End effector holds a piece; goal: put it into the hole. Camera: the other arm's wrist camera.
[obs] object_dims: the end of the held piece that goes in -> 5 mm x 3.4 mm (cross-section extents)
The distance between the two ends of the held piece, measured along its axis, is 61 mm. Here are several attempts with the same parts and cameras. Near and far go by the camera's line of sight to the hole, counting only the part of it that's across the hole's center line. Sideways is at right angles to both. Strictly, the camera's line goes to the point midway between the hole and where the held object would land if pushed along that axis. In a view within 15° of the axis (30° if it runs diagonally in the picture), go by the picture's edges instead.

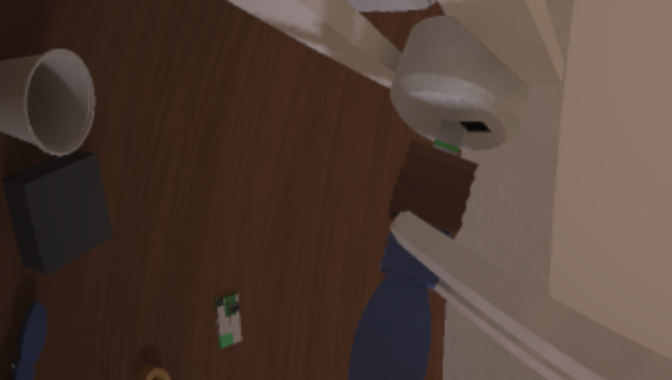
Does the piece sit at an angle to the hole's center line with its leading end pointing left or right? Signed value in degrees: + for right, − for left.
3
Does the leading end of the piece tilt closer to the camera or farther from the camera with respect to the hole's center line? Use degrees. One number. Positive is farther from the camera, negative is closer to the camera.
0
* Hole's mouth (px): (475, 127)
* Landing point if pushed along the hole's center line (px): (453, 122)
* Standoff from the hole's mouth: 1.0 mm

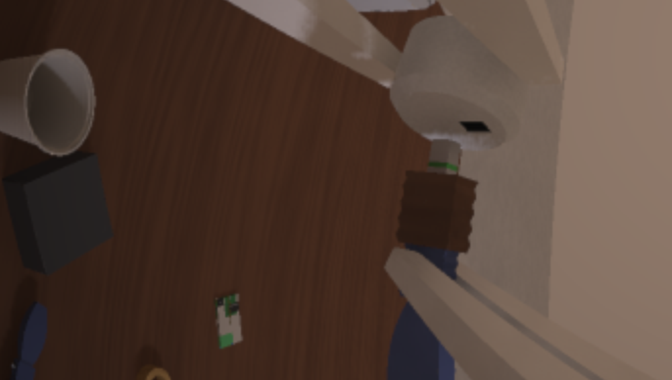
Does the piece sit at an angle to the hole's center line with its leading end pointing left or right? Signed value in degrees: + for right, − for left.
-5
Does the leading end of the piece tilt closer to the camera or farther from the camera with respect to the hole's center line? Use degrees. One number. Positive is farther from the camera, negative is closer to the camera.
-14
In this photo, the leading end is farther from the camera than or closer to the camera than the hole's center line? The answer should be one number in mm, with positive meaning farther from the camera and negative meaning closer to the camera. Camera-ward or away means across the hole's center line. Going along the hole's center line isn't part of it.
3.8
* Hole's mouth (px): (475, 127)
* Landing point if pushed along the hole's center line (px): (450, 127)
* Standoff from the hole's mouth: 3.1 mm

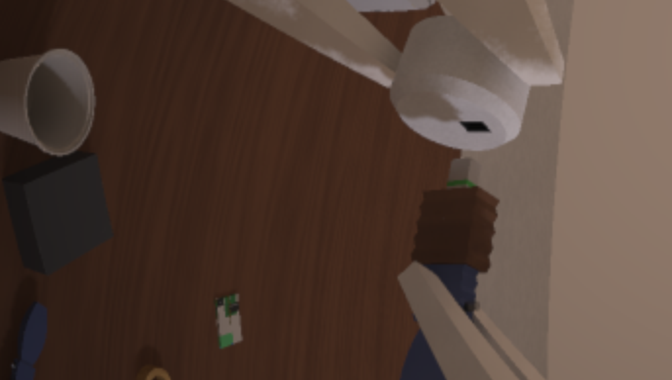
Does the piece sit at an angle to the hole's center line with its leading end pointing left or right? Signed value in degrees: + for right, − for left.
-3
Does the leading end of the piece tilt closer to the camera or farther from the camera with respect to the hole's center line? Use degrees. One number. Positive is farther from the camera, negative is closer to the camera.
0
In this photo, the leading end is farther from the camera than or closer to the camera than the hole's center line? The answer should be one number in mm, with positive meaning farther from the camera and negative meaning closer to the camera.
0.2
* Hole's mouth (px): (475, 127)
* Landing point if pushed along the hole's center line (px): (475, 127)
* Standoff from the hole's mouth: 7.7 mm

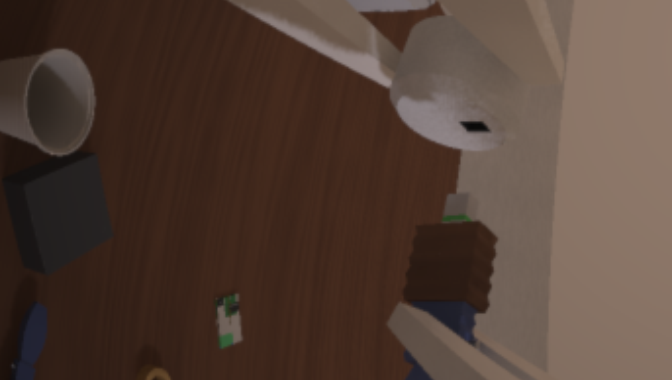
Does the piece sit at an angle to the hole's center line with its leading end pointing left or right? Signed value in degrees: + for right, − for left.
-1
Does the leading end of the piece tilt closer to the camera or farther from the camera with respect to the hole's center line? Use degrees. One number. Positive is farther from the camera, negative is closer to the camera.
7
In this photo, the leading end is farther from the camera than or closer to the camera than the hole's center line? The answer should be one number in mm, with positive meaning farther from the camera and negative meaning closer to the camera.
-3.4
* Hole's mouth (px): (475, 127)
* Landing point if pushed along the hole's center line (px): (481, 121)
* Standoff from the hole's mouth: 16.3 mm
